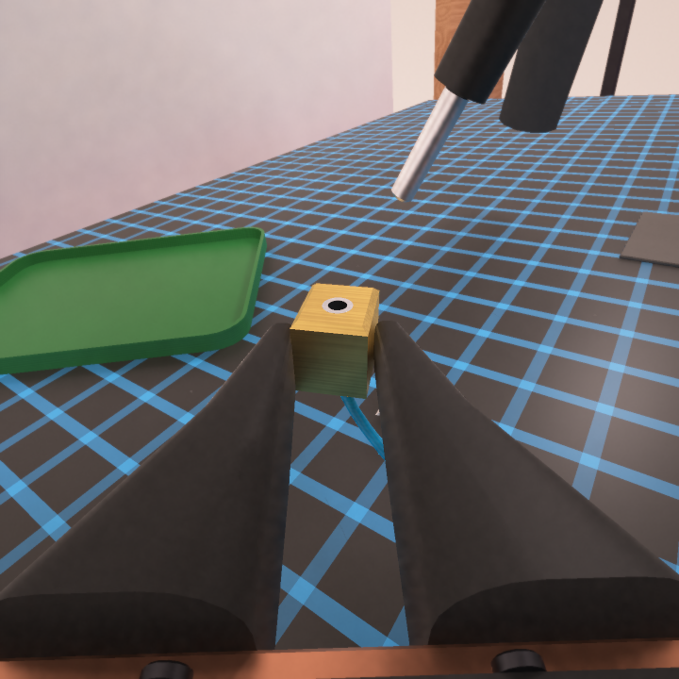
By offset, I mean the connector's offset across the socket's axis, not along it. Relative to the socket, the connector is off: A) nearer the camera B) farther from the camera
A

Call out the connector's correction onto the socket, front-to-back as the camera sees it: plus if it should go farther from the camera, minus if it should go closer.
+14 mm

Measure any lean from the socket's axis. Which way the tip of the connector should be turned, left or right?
It should be turned to the right.

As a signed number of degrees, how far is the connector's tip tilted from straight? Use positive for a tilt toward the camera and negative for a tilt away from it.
-8°

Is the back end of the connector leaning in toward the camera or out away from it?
toward

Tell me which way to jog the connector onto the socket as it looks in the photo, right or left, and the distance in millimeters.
Left, 12 millimeters
